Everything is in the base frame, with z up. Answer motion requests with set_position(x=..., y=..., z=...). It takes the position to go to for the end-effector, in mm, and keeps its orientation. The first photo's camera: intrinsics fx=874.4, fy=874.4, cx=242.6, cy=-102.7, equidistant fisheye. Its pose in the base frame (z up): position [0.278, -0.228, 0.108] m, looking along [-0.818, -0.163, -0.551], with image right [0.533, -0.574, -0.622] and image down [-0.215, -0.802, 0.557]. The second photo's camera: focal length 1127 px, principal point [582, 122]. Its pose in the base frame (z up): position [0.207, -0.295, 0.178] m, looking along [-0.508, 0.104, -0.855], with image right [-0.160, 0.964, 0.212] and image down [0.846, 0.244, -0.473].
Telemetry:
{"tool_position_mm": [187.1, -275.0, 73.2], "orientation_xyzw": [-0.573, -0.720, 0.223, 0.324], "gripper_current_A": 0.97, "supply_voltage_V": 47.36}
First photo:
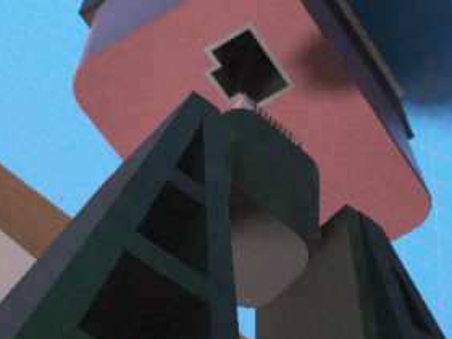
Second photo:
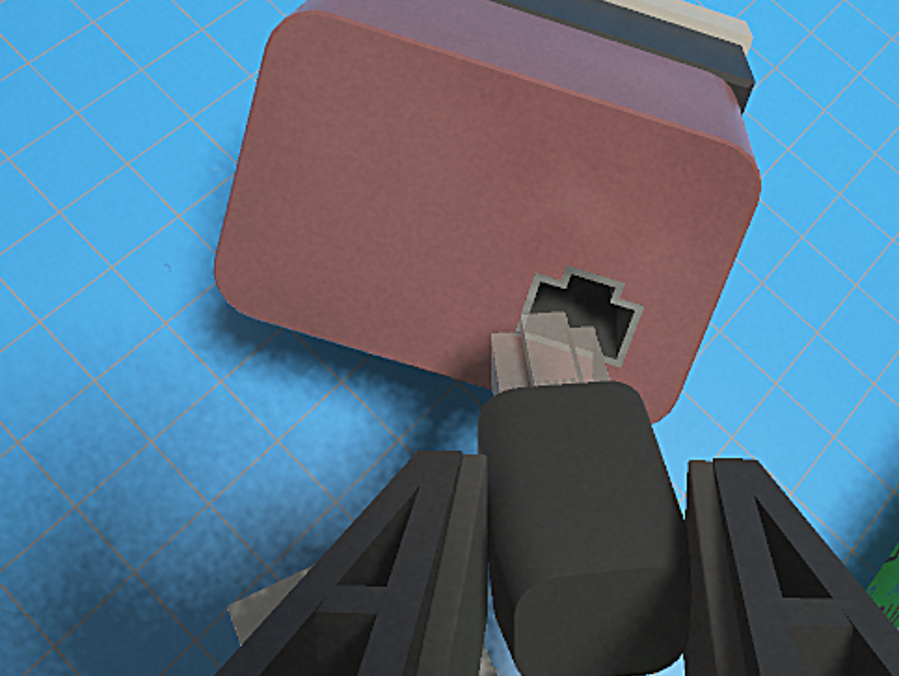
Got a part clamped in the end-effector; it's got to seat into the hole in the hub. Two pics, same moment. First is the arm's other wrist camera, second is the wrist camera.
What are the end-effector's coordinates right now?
[187.1, -275.0, 73.2]
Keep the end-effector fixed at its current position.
set_position(x=187.1, y=-275.0, z=73.2)
